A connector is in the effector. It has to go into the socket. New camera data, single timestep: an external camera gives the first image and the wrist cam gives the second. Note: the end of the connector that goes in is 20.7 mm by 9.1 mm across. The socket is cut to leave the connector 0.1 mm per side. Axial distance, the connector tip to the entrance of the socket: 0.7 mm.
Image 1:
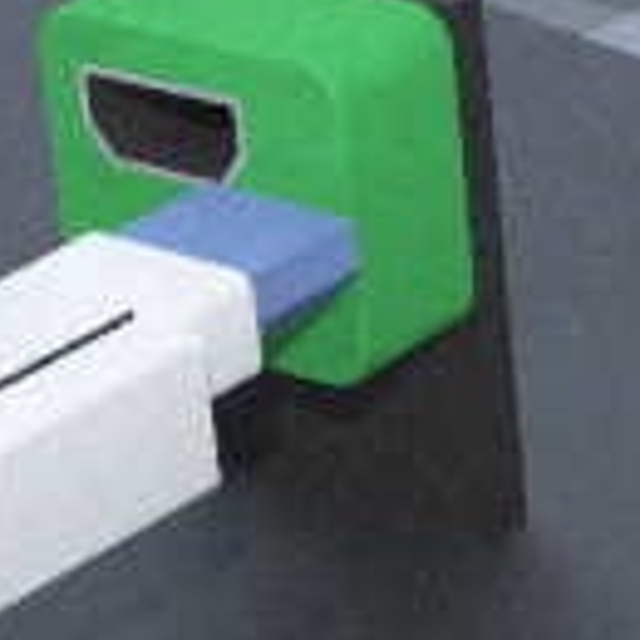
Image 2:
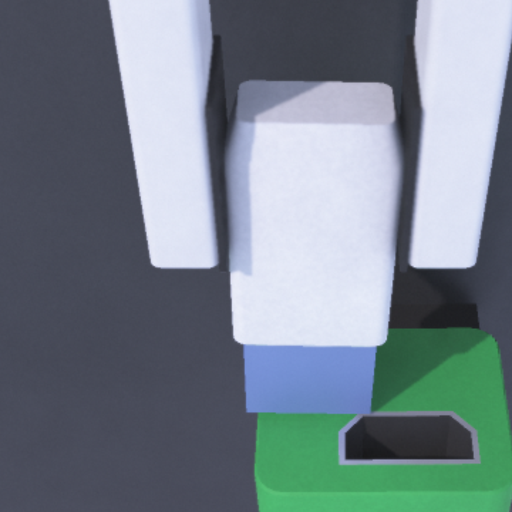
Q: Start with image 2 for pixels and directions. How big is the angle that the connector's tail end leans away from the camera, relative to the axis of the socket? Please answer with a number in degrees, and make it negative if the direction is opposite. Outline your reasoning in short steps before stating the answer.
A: If it were straight, the connector would be seen about 42° from end-on
It's seen about 43° from end-on
Its tail end leans 43 - 42 = 1° further from the camera, so its tip points nearer to the camera
Final answer: 1
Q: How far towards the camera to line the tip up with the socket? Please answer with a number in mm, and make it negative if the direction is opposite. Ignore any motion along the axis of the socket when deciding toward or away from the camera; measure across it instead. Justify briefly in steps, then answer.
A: Image 2: tip at [308, 394], socket at [408, 437]
Image 1: tip at [287, 239], socket at [163, 129]
Let g be the gap along the axis, d the offset away from image 2's camera, and s the offset to the right in image 2
s ≈ -16.7 mm
In image 2 it looks 6.2 mm out along the axis: 0.63 g + 0.77 d + 0.06 s = 6.2
In image 1 it looks 16.3 mm across the axis (down is positive): 0.85 d - 0.52 s = 16.3
Solving: g = 0.5 mm, d = 9.0 mm
Final answer: 9.0
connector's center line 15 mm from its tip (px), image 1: [189, 293]
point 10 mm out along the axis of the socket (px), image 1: [101, 162]
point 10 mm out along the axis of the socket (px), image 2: [410, 397]
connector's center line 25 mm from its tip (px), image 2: [311, 283]
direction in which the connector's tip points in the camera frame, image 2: [-0.02, 0.65, 0.76]
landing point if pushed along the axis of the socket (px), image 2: [308, 396]
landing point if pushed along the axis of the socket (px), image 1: [291, 237]
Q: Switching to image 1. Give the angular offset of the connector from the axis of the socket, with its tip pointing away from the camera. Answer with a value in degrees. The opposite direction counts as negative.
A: -3
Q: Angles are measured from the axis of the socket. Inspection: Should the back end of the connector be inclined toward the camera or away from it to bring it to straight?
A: The back end should be inclined 3° toward the camera.
